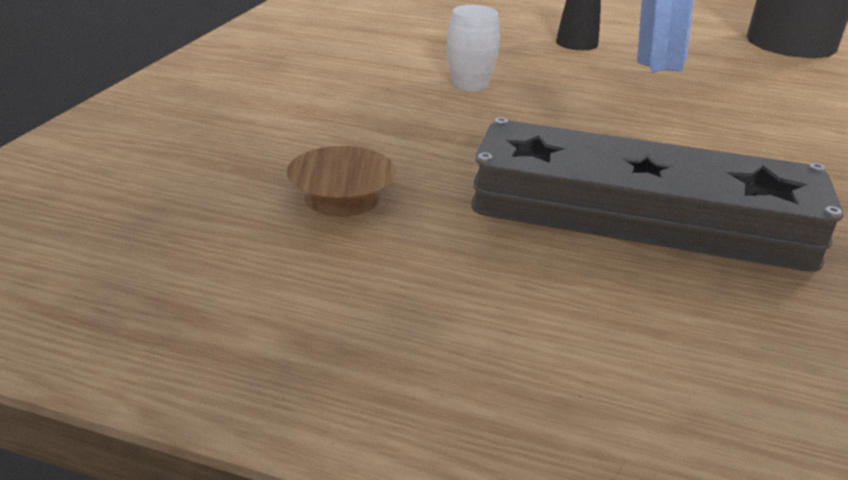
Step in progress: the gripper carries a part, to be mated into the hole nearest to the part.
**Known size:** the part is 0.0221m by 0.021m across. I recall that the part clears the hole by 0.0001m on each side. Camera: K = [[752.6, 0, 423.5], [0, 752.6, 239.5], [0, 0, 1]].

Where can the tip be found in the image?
(663, 65)

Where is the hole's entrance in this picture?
(647, 165)

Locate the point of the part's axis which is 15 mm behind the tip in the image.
(666, 32)

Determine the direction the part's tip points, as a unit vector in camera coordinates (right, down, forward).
[0.09, 0.83, 0.56]

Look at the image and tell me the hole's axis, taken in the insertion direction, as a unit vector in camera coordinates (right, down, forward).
[-0.04, 0.83, 0.55]

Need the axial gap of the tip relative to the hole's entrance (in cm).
4.98

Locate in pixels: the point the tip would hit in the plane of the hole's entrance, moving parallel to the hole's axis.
(641, 163)

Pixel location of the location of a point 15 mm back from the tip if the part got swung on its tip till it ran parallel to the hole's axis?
(670, 32)

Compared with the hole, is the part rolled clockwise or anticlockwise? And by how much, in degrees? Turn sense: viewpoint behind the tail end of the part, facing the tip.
9.9 degrees anticlockwise

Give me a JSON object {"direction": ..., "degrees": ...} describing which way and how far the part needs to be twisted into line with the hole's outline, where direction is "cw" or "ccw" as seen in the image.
{"direction": "cw", "degrees": 9.9}

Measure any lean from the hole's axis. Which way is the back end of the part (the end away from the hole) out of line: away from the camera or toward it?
Toward it

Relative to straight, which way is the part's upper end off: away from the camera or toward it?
Its upper end is off toward the camera.

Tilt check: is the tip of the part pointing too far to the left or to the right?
right

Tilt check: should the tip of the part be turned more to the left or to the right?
left
